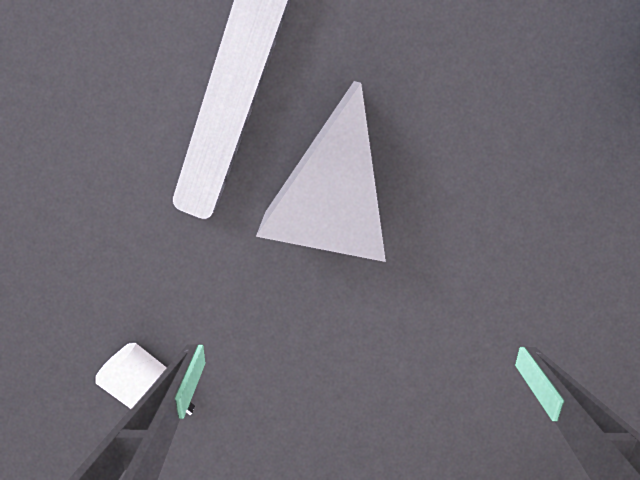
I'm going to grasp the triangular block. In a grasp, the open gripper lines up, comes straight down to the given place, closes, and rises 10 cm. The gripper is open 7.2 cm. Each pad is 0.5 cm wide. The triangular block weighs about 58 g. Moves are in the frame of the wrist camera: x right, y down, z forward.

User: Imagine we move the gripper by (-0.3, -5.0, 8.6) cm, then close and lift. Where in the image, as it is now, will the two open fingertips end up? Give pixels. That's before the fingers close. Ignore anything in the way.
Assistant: (254, 185) and (416, 187)

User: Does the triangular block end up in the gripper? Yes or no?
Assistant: Yes

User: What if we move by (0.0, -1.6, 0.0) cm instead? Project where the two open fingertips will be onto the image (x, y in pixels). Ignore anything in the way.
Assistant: (204, 282) and (517, 285)

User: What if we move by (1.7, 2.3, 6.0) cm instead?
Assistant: (295, 369) and (485, 370)

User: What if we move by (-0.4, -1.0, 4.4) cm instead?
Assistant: (229, 287) and (441, 289)

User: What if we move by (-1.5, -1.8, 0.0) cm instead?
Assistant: (137, 275) and (450, 277)
